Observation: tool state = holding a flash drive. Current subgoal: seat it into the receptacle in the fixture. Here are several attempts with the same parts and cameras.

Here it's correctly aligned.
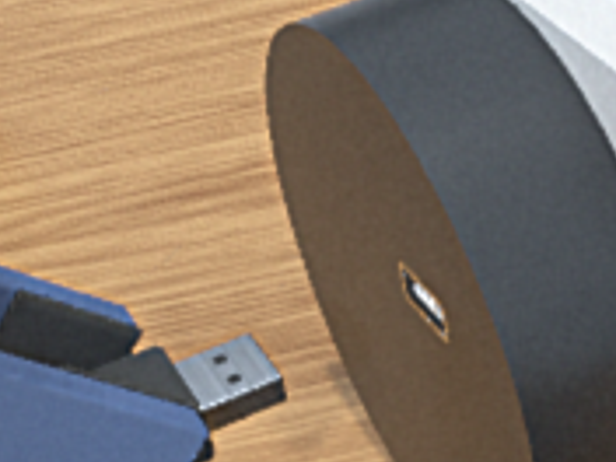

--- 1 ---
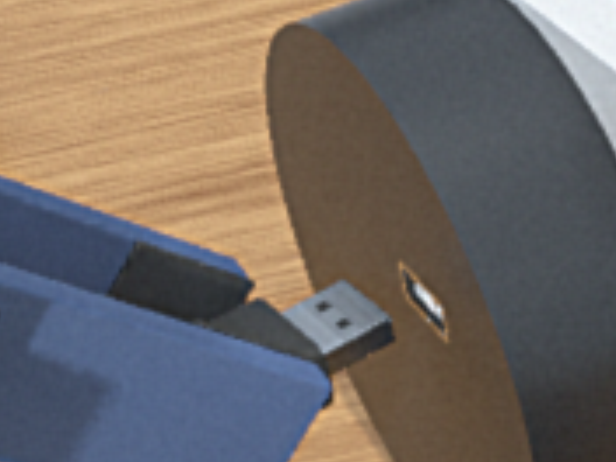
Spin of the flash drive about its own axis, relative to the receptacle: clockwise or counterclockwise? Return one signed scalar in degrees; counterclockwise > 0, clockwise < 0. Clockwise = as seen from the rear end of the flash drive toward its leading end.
-2

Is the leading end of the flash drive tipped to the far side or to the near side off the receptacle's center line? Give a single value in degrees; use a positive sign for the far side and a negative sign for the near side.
6

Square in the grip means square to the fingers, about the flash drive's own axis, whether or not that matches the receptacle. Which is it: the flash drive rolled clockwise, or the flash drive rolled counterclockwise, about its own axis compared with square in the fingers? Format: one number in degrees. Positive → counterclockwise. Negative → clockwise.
0

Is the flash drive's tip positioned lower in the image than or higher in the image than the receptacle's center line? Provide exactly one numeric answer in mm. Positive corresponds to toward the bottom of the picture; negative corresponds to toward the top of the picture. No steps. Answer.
-1.8

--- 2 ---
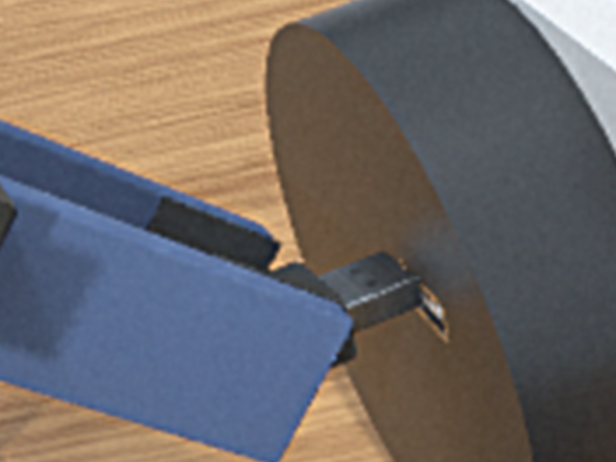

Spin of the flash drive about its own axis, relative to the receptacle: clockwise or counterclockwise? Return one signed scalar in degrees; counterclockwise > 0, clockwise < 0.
9

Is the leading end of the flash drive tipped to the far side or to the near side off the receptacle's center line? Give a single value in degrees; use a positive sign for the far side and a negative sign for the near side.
2

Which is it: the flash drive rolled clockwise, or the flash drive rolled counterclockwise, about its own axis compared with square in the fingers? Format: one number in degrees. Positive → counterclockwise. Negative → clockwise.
4

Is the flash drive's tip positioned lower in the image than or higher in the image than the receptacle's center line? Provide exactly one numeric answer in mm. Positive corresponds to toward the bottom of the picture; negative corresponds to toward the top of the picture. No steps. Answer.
-4.2

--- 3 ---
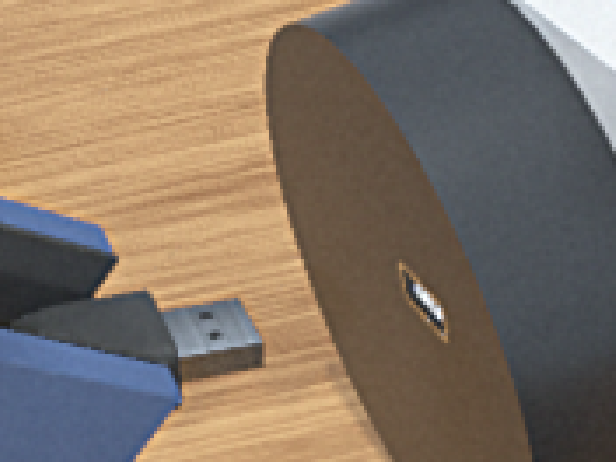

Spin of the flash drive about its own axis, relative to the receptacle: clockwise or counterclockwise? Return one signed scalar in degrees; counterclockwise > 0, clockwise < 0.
1

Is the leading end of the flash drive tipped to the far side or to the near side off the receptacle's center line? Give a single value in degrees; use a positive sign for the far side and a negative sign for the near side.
2

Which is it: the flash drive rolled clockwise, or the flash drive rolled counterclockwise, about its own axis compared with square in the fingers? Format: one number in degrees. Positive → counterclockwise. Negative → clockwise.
14

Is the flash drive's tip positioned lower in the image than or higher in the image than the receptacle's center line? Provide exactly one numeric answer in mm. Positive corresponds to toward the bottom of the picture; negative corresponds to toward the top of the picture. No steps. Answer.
-5.2

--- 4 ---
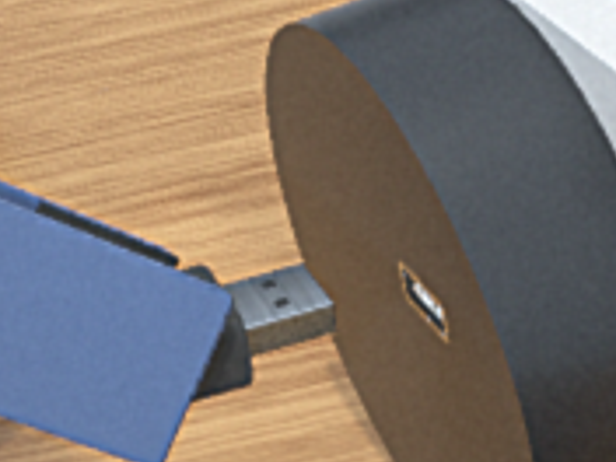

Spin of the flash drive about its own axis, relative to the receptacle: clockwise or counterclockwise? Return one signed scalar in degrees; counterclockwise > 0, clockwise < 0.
4

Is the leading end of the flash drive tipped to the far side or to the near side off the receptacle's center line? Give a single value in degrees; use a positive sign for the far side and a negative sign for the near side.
0

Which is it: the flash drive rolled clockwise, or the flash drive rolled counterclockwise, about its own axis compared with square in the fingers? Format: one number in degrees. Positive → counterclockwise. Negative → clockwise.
-15

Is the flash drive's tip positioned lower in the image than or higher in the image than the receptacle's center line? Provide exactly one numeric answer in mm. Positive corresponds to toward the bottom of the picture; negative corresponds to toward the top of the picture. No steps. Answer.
-5.9

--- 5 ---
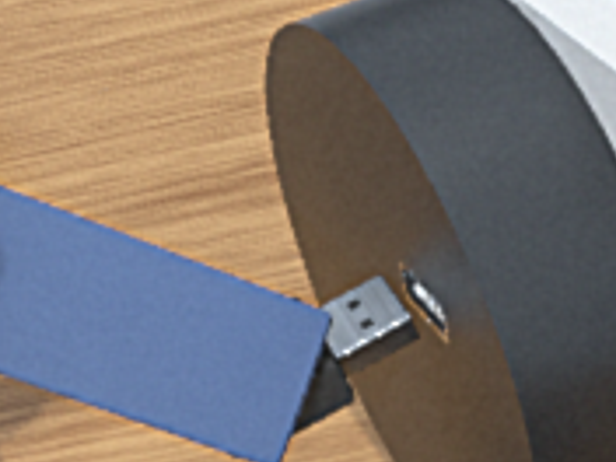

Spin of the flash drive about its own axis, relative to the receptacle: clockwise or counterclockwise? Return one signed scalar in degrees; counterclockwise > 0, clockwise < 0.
0

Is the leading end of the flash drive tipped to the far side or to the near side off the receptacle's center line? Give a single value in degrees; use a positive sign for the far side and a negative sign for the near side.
-10

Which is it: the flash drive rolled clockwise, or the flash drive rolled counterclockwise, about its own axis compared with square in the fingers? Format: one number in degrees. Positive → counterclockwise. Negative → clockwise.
-29

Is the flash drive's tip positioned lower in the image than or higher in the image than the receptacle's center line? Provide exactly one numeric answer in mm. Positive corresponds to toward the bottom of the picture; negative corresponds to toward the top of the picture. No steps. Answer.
-0.7

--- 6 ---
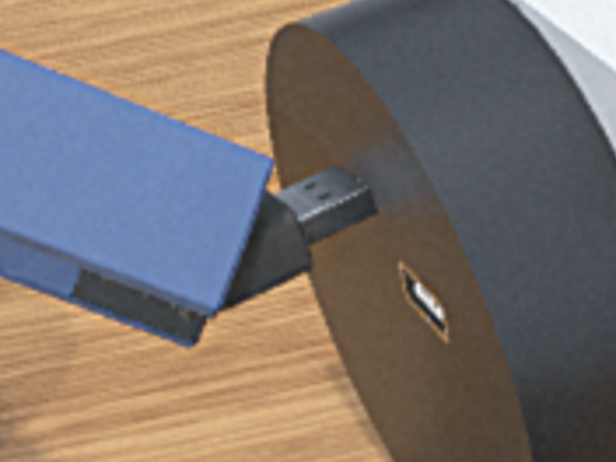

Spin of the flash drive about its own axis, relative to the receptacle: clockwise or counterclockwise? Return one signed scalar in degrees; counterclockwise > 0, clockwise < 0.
10

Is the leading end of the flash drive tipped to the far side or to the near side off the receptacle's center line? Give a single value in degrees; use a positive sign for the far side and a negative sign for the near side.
1

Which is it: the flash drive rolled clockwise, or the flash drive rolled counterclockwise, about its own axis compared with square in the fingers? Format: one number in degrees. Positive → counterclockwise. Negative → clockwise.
-31

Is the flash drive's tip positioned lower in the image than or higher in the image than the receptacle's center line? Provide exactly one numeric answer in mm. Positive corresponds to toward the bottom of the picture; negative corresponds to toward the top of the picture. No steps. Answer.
-18.3

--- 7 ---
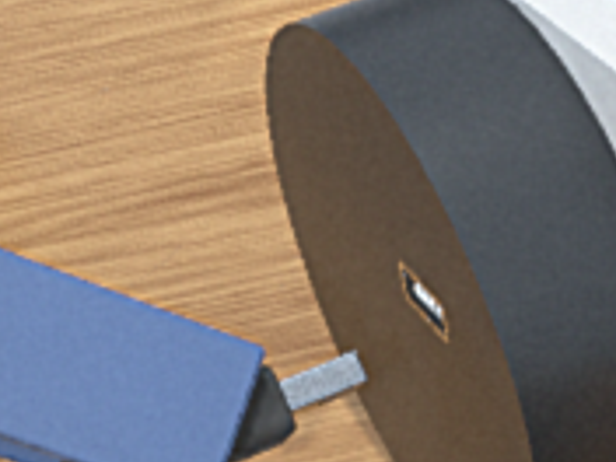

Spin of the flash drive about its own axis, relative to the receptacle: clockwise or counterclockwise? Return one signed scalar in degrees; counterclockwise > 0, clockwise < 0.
43

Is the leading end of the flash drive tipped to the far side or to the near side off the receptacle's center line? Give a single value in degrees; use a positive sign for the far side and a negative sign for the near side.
-1

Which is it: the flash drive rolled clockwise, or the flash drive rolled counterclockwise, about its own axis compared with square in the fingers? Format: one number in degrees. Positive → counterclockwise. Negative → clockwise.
2

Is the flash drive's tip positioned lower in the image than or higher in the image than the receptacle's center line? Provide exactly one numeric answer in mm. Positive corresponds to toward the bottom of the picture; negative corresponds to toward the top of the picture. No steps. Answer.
5.4
